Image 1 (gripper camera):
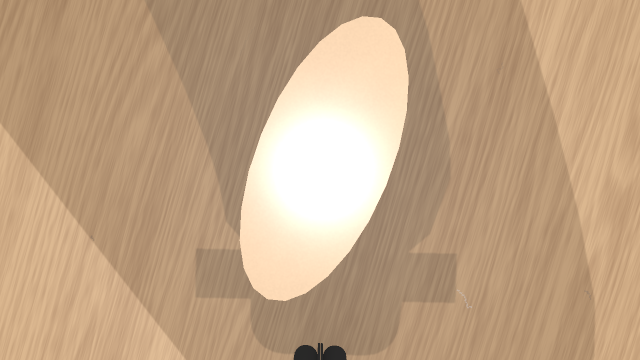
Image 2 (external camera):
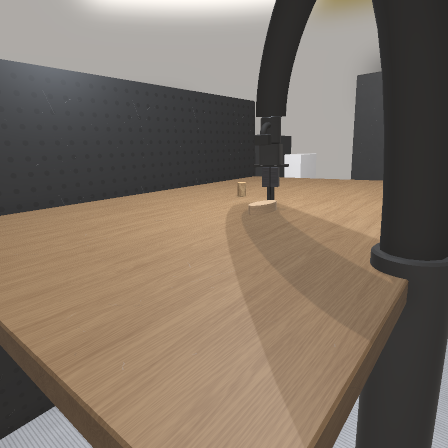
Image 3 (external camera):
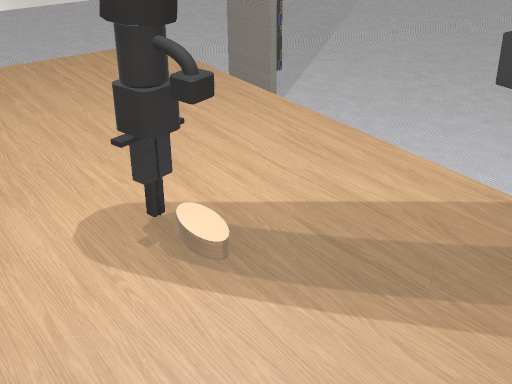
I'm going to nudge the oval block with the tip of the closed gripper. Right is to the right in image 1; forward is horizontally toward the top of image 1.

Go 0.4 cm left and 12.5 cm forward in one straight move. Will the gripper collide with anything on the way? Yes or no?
Yes
